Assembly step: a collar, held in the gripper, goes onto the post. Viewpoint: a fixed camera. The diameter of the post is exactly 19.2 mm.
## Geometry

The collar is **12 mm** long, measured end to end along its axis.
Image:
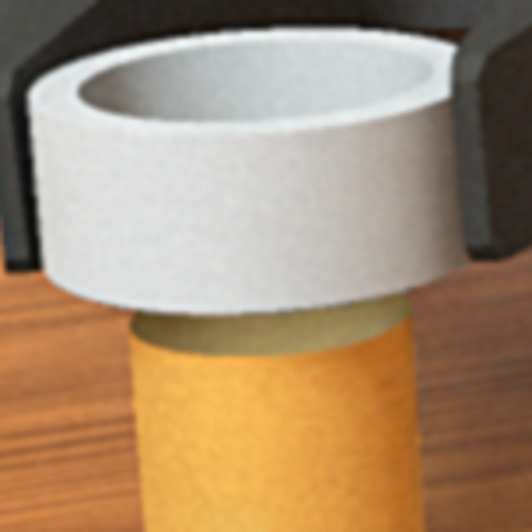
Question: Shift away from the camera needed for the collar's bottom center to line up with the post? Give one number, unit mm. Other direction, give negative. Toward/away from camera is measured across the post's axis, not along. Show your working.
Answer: Bottom at (267, 251), post at (270, 314)
Gap along the axis ≈ 3.9 mm
Pushed straight on, it lands at (271, 306)
Its miss has a component of 8.3 px away from the camera
Scale that way ≈ 4.19 px/mm
Offset = 8.3 / 4.19 = 2.0 mm
Answer: -2.0
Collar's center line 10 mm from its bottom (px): (257, 109)
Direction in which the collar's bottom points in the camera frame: [0.05, 0.96, 0.28]
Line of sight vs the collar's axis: 74 degrees
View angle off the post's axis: 73 degrees
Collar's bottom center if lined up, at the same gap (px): (266, 259)
